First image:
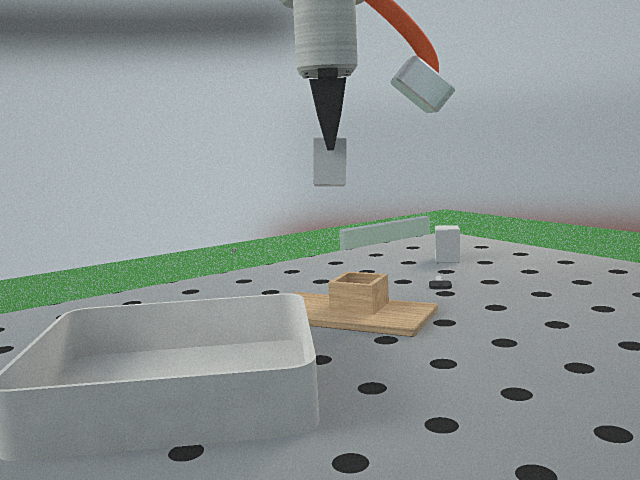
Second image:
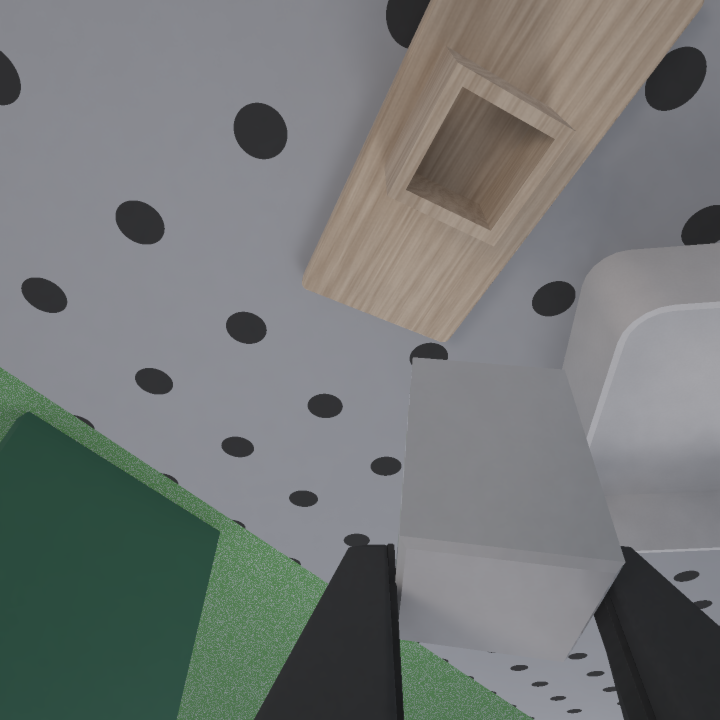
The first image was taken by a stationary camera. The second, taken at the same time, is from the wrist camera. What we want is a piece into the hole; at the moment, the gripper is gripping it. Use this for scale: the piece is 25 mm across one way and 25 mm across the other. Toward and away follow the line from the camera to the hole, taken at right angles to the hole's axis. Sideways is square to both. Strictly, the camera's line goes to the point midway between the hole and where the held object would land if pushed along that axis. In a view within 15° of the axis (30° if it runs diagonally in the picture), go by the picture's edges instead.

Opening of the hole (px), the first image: (358, 278)
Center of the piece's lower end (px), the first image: (329, 185)
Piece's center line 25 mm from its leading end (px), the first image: (329, 153)
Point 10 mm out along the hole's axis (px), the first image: (358, 265)
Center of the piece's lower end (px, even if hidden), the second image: (476, 413)
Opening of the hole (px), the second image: (477, 165)
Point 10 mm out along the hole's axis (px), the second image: (484, 179)
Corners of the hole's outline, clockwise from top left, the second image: (462, 86), (555, 139), (490, 230), (405, 189)
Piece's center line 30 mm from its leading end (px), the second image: (488, 564)
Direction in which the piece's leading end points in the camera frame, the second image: [0.13, -0.60, 0.79]
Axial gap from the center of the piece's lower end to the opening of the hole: 72.8 mm
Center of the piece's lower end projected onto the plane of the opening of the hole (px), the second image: (433, 231)
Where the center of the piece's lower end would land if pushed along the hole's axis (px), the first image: (333, 276)
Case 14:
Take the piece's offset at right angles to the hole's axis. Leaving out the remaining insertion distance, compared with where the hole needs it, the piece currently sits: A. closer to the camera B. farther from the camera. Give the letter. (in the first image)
B
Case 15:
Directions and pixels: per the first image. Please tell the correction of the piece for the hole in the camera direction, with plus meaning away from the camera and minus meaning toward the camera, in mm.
-9.6 mm
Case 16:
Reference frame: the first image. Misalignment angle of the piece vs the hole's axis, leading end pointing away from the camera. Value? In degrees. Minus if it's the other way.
-7
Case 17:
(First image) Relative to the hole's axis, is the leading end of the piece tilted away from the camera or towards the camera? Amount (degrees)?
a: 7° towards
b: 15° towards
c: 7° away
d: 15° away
a
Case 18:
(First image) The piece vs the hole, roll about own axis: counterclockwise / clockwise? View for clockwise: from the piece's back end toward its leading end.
Counterclockwise
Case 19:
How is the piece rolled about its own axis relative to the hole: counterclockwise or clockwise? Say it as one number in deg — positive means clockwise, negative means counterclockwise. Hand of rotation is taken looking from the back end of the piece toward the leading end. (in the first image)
-26
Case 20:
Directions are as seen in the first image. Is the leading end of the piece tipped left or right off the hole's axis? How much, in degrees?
Left, 3°
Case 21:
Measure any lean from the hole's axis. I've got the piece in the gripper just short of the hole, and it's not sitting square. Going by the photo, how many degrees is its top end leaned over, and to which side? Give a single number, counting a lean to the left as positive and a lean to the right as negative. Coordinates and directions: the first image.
-3°
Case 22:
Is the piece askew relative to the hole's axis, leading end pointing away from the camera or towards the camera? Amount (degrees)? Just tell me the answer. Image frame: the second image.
Away, 6°
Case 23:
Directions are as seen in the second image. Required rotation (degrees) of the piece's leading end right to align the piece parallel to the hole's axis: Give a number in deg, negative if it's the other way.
-5
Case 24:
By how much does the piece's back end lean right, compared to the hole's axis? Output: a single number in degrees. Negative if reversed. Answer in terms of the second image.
-5
